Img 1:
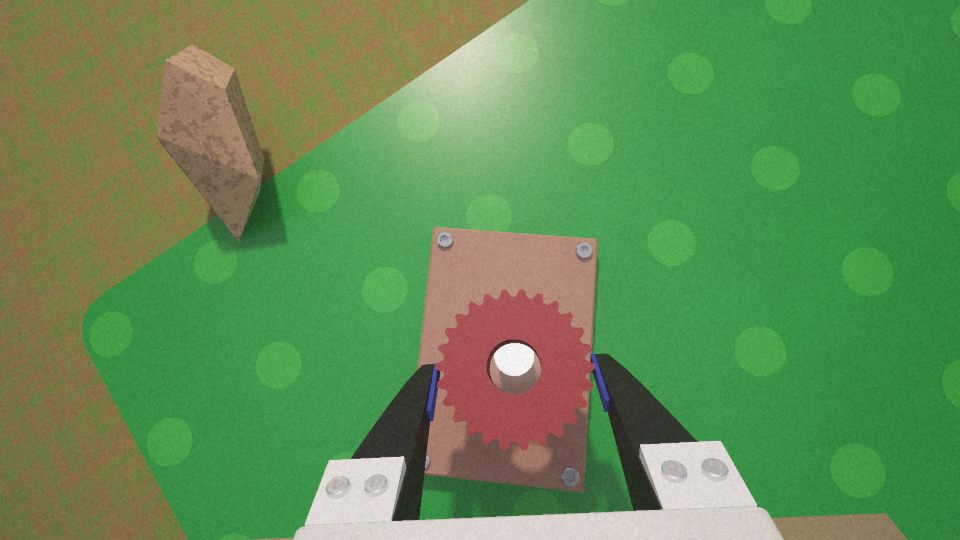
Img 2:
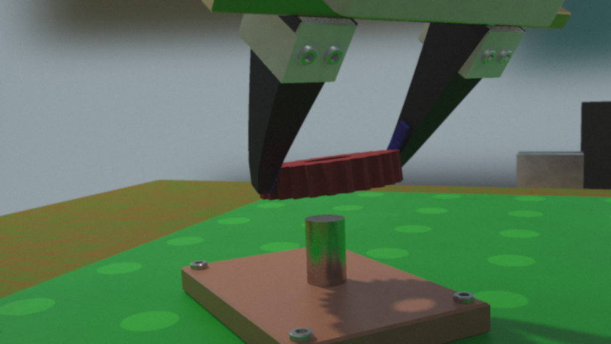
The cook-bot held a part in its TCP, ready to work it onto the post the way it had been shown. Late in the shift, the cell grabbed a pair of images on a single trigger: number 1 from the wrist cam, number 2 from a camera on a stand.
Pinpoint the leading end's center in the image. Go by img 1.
(515, 368)
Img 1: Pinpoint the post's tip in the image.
(514, 355)
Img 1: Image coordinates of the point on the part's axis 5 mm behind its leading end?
(514, 367)
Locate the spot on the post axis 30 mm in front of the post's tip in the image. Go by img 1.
(514, 356)
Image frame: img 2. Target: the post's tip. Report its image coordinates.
(324, 218)
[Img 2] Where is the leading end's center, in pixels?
(331, 188)
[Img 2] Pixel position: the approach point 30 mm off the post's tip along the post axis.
(321, 130)
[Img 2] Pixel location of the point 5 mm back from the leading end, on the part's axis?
(329, 173)
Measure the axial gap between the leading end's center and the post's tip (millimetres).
10.7
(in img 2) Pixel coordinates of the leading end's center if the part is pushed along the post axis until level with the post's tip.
(332, 219)
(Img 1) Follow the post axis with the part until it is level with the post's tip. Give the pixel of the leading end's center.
(515, 367)
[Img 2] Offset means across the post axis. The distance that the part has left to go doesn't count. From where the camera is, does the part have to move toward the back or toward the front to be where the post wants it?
back
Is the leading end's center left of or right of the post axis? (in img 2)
right
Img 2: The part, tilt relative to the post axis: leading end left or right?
right
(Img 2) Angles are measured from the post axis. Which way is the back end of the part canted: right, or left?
It's canted left.
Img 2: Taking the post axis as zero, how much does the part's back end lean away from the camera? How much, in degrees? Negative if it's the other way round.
3
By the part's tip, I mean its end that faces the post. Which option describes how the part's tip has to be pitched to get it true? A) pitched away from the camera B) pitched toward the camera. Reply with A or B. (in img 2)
A
